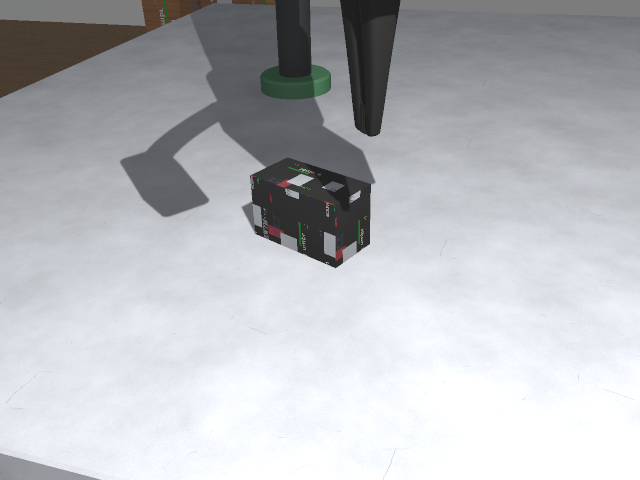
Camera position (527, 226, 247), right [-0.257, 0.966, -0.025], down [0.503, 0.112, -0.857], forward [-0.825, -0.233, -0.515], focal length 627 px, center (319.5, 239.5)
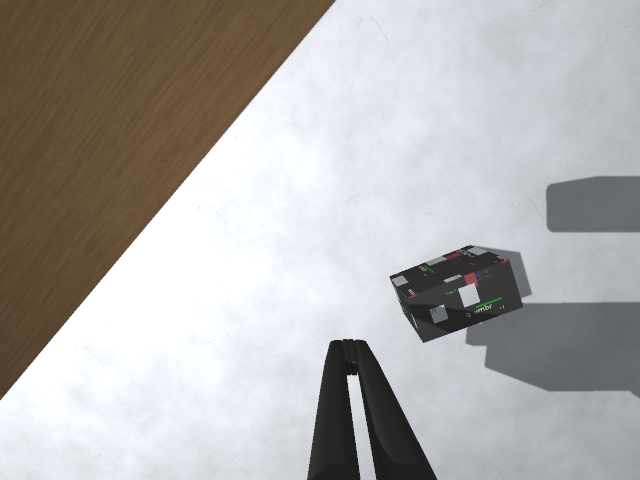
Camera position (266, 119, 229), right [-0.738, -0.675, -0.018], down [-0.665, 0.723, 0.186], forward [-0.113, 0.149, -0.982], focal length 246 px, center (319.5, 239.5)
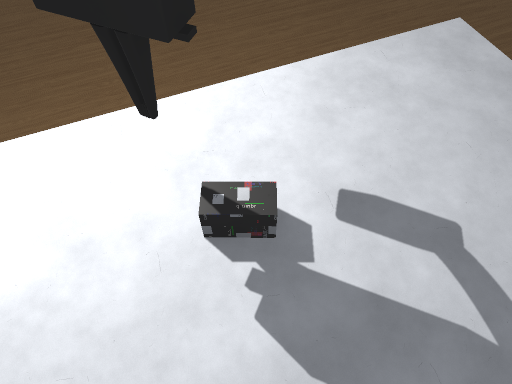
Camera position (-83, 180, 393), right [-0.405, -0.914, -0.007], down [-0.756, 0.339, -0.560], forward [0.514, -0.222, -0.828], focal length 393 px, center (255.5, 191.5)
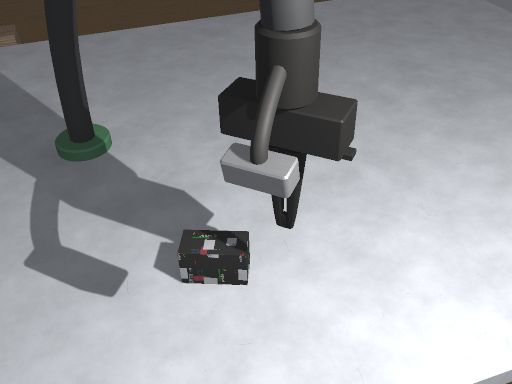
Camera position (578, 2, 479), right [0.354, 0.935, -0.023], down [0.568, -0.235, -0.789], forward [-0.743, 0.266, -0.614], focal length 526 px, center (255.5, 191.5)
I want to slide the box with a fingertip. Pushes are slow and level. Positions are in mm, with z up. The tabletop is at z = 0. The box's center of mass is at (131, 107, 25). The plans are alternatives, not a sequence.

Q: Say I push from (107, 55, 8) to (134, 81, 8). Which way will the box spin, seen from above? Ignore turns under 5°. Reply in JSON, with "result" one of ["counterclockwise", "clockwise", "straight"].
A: {"result": "counterclockwise"}

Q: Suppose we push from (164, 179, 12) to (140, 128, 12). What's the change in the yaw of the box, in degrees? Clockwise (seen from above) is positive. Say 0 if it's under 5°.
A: 0

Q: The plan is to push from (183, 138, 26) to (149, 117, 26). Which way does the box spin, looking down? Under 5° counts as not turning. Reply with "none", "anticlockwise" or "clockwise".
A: anticlockwise

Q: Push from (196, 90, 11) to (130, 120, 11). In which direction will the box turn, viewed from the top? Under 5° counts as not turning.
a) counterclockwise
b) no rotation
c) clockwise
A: a

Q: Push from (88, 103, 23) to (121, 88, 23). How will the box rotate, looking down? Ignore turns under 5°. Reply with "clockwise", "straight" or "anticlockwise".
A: anticlockwise

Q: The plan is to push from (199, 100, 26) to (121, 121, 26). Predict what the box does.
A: It slides, and turns counterclockwise by about 30° (seen from above).

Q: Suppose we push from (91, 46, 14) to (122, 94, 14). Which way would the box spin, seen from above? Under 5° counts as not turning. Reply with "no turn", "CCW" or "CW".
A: no turn

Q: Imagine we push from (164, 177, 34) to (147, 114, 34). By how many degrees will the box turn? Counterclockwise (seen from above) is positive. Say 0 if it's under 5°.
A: -15
